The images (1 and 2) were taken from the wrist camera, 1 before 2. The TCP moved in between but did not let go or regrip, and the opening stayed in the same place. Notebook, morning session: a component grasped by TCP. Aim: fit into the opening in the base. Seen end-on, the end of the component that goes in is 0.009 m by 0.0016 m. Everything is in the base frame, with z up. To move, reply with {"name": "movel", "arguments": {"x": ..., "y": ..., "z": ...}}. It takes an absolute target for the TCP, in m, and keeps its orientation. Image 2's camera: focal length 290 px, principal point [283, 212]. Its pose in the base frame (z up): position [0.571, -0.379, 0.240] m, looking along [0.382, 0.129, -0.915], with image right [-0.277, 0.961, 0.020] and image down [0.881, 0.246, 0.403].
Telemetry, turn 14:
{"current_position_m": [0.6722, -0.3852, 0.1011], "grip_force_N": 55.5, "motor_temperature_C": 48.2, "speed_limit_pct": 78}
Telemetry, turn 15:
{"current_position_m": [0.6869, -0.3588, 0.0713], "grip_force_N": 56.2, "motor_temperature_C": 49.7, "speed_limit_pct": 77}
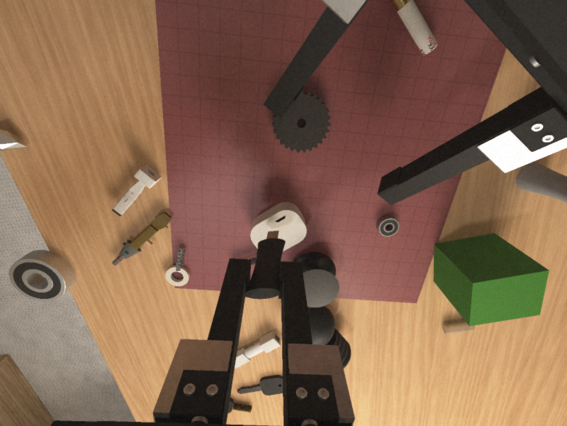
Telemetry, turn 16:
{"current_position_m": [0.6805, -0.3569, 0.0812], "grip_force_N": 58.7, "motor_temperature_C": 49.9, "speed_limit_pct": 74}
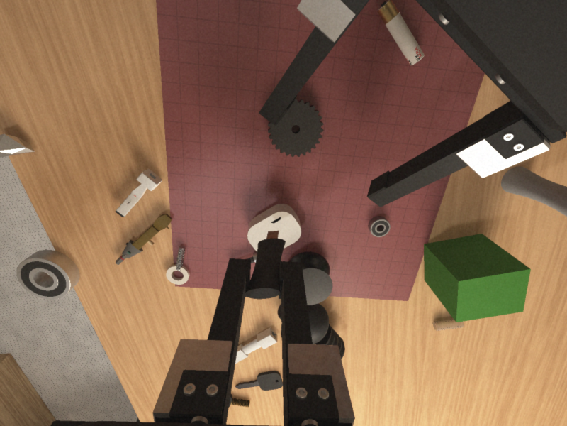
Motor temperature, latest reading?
49.9 C
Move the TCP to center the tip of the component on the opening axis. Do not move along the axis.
{"name": "movel", "arguments": {"x": 0.6771, "y": -0.3555, "z": 0.0812}}
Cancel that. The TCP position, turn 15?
[0.6869, -0.3588, 0.0713]
